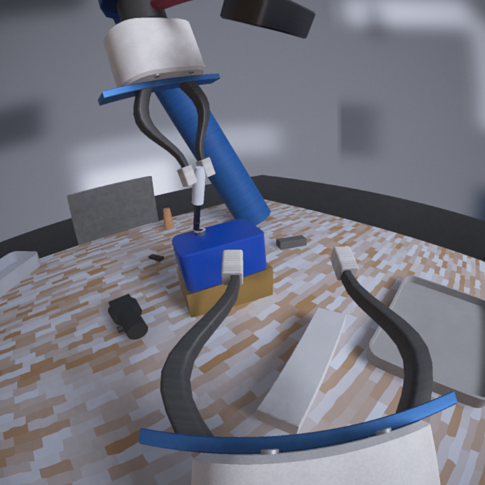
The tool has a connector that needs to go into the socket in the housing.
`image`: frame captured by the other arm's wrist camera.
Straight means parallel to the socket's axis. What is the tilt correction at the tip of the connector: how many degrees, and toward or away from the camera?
15° toward the camera
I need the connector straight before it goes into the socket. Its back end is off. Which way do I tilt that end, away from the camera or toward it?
Away from the camera.
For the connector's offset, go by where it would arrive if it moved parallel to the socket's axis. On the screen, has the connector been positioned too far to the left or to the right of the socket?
It has been positioned too far to the left.
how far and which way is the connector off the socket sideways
3.2 mm left
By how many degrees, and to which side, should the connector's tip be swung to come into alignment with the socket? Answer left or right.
11 degrees, right
